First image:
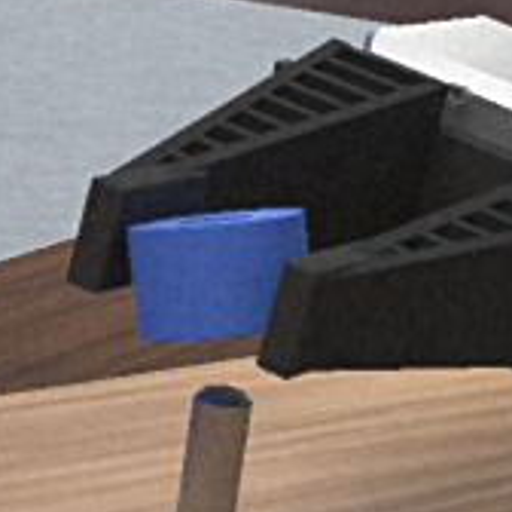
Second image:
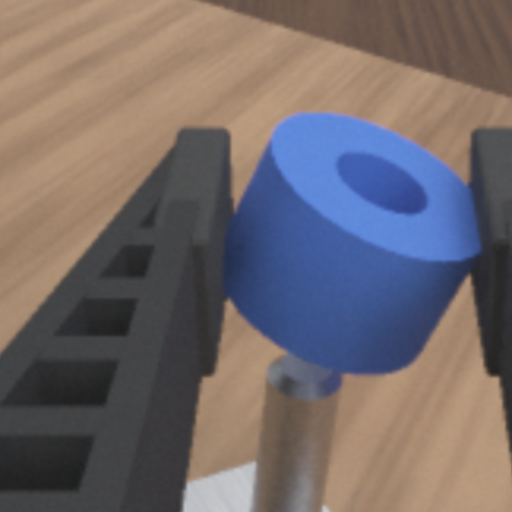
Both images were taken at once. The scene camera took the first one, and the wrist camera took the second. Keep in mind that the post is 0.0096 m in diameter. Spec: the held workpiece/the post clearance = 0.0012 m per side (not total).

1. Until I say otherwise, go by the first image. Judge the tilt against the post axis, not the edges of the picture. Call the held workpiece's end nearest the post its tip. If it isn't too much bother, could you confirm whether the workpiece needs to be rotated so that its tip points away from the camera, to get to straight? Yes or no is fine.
Yes
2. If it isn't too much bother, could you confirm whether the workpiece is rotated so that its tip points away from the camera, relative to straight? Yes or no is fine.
No
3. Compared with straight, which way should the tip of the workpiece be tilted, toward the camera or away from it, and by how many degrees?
Away from the camera, 9°
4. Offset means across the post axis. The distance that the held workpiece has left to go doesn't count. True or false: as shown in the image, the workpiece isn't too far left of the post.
False
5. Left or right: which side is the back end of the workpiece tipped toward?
Left
